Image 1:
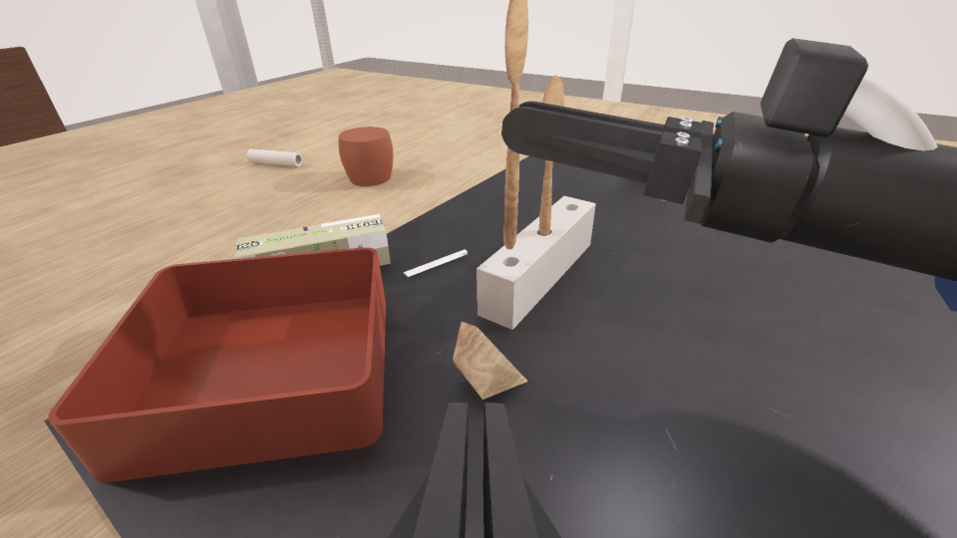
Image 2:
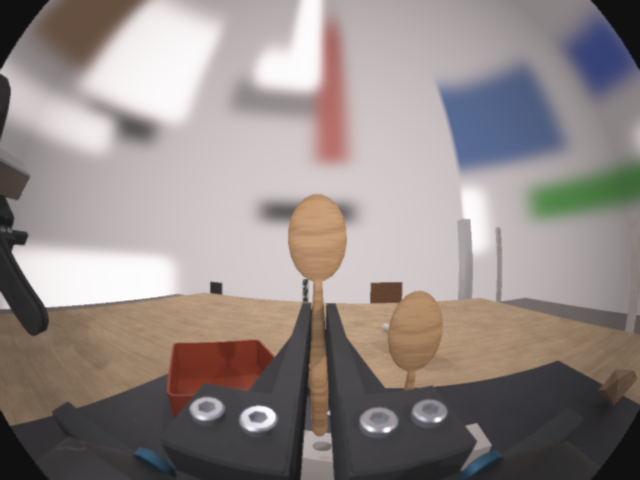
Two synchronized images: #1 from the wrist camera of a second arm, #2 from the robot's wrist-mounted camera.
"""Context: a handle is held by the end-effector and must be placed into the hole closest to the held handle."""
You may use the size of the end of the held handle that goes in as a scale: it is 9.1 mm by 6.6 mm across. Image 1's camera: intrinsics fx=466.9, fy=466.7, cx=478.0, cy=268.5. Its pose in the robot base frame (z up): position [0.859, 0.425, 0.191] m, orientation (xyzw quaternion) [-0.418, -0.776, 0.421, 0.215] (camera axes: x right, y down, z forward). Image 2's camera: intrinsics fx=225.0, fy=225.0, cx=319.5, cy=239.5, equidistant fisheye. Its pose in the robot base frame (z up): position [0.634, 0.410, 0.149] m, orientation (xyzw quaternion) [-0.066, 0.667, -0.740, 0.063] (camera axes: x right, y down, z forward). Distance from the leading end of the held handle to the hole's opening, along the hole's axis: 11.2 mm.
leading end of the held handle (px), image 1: (509, 247)
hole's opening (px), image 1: (510, 261)
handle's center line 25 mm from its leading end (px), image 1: (511, 209)
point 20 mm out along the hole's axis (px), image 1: (511, 233)
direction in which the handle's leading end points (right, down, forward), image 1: [0.01, 0.82, 0.58]
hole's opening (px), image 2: (322, 446)
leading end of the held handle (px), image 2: (319, 434)
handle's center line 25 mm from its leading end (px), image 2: (319, 403)
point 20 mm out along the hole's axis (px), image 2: (322, 424)
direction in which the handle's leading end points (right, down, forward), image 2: [0.01, 1.00, -0.08]
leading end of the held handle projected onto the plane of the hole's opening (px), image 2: (319, 445)
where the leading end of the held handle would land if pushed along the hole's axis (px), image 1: (509, 263)
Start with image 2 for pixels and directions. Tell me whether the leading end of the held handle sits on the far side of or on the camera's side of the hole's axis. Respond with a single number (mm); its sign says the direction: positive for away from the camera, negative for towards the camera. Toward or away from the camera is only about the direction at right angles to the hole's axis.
0.2
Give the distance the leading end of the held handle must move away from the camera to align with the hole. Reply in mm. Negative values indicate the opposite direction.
-0.2
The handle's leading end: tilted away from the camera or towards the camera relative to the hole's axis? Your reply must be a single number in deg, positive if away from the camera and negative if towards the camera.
1
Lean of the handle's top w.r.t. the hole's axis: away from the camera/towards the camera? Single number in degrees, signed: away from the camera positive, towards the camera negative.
-1
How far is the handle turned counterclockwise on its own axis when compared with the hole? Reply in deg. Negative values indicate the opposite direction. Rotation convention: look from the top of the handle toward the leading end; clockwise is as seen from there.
11
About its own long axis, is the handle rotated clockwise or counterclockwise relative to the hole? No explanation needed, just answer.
counterclockwise
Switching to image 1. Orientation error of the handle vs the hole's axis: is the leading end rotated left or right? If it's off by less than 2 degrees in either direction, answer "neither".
neither
